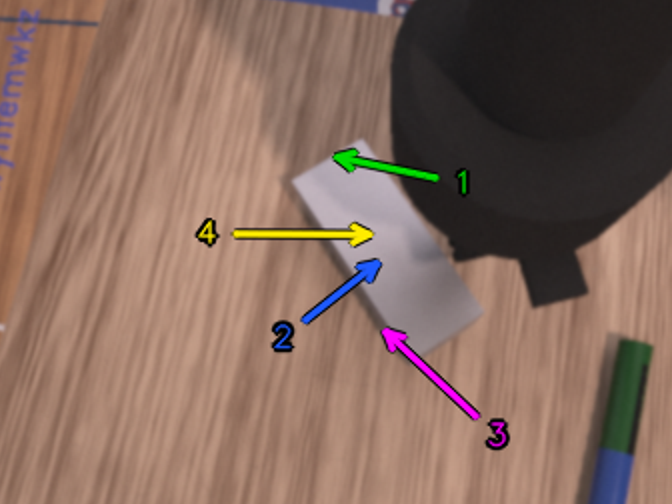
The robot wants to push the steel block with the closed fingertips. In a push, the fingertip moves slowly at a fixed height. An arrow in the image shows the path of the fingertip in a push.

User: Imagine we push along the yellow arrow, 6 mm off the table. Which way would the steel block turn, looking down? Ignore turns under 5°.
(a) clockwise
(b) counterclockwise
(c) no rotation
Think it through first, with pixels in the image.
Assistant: The push goes from [235, 233] to [369, 234].
In the image, it goes mostly right.
The center of mass is at [386, 254]. Projected to the push's height, it's at [386, 260].
The push's line passes above the center of mass.
Pushing right, above the center of mass, turns it clockwise.
Answer: a
